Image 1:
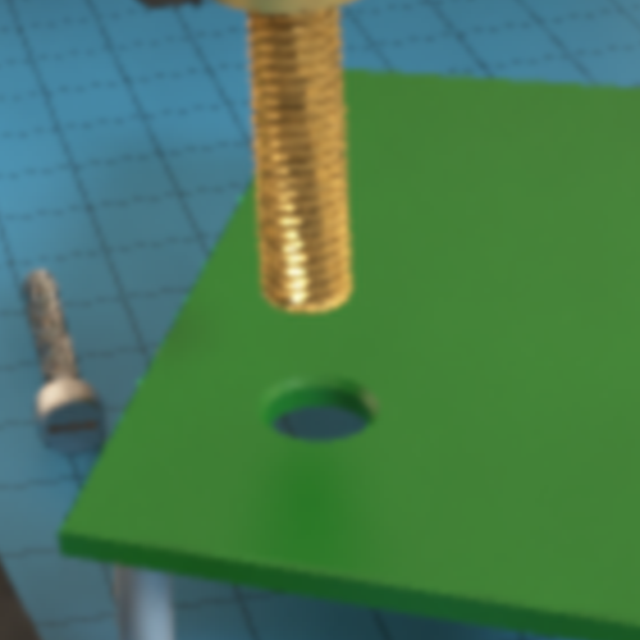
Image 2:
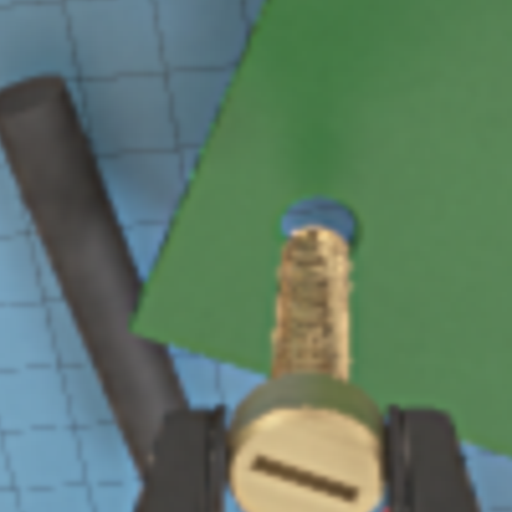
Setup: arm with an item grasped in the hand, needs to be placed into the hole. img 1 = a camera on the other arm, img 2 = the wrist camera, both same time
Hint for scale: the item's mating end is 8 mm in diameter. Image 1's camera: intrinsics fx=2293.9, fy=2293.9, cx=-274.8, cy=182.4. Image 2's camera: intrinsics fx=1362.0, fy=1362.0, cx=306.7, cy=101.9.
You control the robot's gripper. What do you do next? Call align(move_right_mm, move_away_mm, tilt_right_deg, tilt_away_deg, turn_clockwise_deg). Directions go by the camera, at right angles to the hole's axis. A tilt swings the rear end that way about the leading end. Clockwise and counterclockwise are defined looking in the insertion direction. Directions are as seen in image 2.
align(0.3, 3.6, 1, 0, 0)
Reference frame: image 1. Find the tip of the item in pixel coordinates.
(306, 292)
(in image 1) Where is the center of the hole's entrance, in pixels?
(318, 407)
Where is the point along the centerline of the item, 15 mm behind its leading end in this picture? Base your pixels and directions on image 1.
(299, 147)
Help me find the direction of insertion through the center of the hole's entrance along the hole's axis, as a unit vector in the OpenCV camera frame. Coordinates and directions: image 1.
[0.14, 0.88, 0.45]
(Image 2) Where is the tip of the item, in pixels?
(315, 254)
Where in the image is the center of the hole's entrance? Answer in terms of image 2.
(318, 233)
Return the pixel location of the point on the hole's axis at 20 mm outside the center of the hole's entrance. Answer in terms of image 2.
(316, 330)
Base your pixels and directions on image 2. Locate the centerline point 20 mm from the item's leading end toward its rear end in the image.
(310, 361)
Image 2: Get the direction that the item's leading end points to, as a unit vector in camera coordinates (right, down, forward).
[0.03, -0.45, 0.89]
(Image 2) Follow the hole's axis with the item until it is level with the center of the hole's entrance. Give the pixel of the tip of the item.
(315, 208)
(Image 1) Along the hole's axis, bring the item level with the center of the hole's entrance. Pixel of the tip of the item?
(309, 386)
